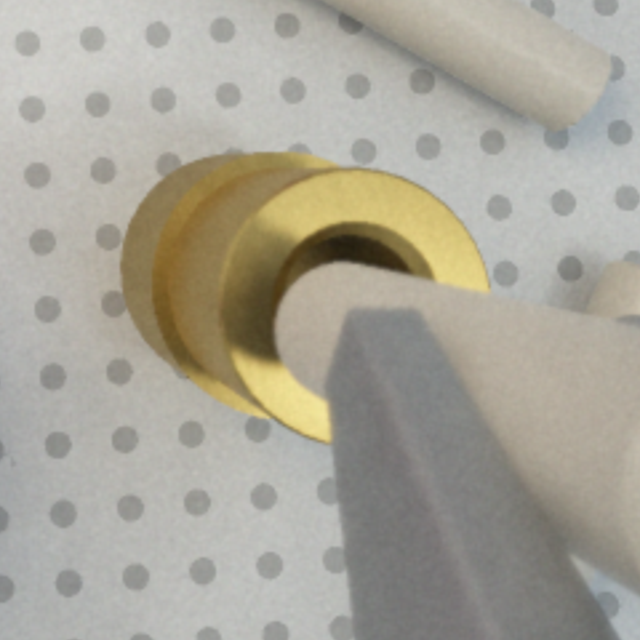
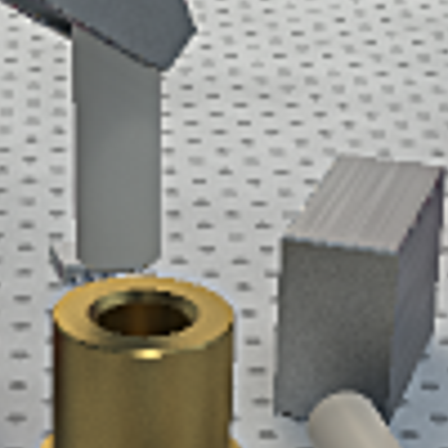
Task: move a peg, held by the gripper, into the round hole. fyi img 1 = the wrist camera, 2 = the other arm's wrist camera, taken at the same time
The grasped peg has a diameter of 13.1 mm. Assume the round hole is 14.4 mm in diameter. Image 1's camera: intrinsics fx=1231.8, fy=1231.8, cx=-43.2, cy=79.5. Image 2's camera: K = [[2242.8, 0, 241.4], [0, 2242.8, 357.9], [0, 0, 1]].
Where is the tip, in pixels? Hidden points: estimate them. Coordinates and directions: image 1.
[342, 331]
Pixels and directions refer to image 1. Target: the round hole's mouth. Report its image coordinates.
[356, 307]
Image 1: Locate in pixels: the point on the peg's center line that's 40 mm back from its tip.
[541, 412]
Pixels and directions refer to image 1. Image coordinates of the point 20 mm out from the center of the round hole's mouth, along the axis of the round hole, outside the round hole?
[441, 333]
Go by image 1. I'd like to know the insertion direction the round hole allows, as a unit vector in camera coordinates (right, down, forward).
[-0.03, 0.07, 1.00]
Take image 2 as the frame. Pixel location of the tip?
[118, 258]
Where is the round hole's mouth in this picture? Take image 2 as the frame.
[143, 312]
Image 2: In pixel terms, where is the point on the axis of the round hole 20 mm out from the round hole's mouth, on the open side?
[145, 191]
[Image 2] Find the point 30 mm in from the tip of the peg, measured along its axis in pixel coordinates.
[116, 70]
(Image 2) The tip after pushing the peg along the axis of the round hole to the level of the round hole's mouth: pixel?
[118, 306]
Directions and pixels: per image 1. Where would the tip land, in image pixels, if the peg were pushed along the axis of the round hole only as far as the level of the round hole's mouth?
[315, 321]
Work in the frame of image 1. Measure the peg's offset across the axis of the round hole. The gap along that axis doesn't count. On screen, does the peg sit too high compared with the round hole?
No
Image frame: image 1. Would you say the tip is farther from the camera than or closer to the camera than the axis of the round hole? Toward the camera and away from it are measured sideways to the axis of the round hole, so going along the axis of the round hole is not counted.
Closer
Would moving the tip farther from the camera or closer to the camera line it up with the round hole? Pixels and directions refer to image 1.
Farther
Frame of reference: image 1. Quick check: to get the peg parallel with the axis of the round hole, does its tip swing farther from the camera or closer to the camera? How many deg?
Closer, 2°
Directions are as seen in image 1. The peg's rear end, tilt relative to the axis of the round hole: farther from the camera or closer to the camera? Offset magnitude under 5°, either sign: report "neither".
neither
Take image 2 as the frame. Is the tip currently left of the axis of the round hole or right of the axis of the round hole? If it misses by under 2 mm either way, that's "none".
Left
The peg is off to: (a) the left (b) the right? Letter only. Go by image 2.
a
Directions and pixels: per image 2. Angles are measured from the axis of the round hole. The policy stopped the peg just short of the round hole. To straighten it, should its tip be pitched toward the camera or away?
Its tip should be pitched away from the camera.
